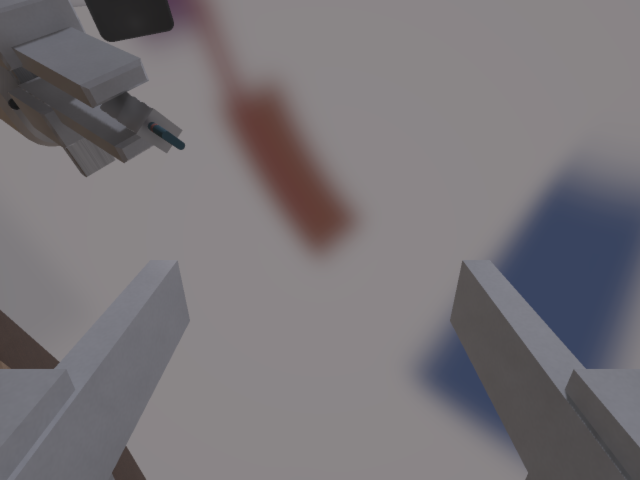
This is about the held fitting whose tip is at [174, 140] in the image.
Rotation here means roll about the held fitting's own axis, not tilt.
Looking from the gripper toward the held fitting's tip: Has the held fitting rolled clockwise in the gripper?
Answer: Yes

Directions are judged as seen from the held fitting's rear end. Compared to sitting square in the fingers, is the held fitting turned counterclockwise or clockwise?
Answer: Clockwise

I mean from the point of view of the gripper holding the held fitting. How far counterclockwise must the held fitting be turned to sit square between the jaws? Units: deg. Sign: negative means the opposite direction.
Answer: 29.9

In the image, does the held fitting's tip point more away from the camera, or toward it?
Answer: Toward

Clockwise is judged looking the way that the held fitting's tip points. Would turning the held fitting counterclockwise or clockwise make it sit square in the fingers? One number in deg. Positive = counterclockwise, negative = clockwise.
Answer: 29.9
